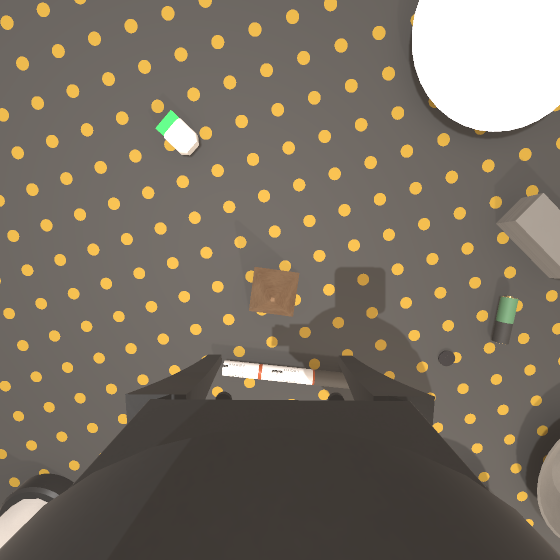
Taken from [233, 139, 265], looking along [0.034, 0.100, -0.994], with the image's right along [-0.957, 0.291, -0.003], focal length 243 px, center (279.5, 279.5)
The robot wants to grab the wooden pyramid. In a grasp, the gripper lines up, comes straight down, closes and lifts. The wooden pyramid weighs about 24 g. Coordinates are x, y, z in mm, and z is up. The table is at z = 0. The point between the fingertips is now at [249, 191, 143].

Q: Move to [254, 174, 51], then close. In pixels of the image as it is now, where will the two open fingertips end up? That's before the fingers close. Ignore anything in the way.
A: [235, 298] and [304, 298]

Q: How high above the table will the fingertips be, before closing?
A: 51 mm

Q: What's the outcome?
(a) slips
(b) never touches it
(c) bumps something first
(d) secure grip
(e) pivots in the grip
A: b

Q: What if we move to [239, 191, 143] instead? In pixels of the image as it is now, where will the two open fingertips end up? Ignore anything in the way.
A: [239, 353] and [356, 353]

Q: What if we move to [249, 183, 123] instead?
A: [225, 331] and [326, 332]

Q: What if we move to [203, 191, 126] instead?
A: [302, 324] and [407, 325]

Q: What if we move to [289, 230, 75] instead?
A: [210, 380] and [284, 381]

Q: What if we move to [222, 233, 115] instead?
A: [291, 387] and [385, 388]

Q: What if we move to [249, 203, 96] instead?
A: [242, 345] and [327, 345]

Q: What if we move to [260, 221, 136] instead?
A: [223, 406] and [331, 407]

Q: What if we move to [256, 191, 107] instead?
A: [224, 338] and [315, 339]
